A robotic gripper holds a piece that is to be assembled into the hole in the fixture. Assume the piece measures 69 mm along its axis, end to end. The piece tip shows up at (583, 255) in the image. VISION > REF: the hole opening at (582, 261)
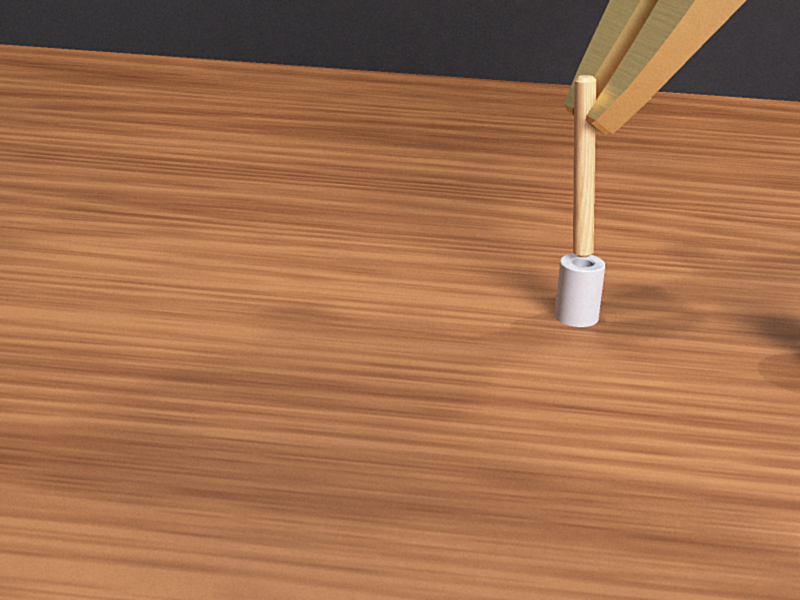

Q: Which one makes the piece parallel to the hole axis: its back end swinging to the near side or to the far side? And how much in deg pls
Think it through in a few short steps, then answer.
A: If it were straight, the piece would be seen about 67° from end-on
It's seen about 71° from end-on
Its back end leans 71 - 67 = 4° to the far side, so its tip points to the near side
Answer: Near side, 4°
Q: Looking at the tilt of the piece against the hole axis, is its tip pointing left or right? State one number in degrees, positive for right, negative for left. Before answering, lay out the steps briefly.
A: Tip at (583, 255)
50 mm back along its center line: (584, 128)
If it were straight, that would be at (597, 131)
The difference has a component of 13.3 px left
At about 2.73 px/mm, that's 13.3 / 2.73 = 4.9 mm
Its back end leans asin(4.9 / 50) = 6° that way, so its tip points right
Answer: 6
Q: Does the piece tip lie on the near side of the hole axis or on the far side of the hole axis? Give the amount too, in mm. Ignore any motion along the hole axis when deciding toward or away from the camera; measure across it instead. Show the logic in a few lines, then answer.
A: Tip at (583, 255), hole at (582, 261)
Gap along the axis ≈ 3.7 mm
Pushed straight in, it lands at (582, 264)
Its miss has a component of 2.3 px to the near side
Scale that way ≈ 1.02 px/mm
Offset = 2.3 / 1.02 = 2.3 mm
Answer: Near side, 2.3 mm
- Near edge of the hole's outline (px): (582, 266)
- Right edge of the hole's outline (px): (593, 263)
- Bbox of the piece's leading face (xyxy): [576, 253, 589, 257]
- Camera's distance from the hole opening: 48.5 cm
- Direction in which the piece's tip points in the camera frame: [0.04, 0.93, 0.36]
